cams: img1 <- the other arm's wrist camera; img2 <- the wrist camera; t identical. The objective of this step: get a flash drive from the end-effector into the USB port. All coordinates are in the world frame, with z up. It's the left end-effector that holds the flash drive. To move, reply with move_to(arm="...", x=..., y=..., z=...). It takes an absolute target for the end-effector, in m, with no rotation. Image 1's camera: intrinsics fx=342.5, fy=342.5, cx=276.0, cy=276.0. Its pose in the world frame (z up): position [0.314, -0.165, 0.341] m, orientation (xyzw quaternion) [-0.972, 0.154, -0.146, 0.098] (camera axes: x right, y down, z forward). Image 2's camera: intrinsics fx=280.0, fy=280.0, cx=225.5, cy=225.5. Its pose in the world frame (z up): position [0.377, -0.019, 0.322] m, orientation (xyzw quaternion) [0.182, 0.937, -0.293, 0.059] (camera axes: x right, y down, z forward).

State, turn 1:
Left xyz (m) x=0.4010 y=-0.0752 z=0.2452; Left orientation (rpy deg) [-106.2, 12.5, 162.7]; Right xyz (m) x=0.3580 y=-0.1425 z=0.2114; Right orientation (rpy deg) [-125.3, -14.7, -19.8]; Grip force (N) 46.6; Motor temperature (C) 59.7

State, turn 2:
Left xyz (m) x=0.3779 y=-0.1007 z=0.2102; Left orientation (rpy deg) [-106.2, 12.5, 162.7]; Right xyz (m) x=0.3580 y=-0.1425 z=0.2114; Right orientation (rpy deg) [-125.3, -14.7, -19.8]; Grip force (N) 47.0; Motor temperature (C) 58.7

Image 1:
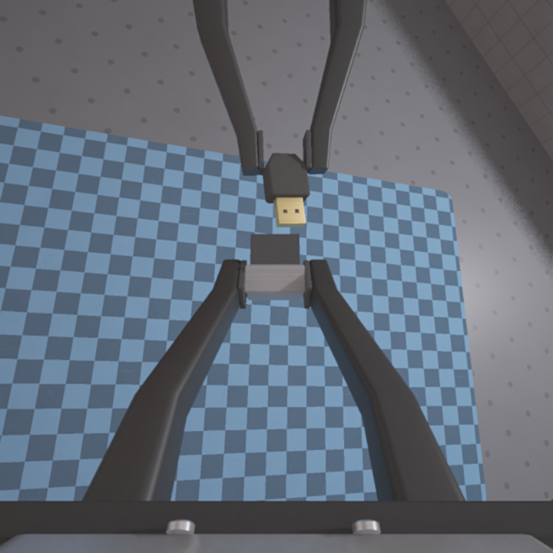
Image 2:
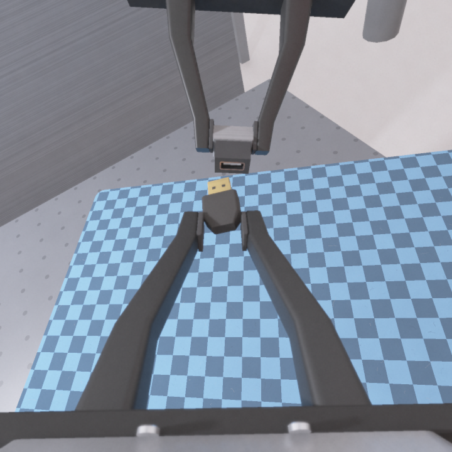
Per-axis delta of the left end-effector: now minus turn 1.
x=-0.0231 y=-0.0255 z=-0.0350
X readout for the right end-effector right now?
0.3580 m
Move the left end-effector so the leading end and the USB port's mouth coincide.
move_to(arm="left", x=0.3679, y=-0.1056, z=0.2129)
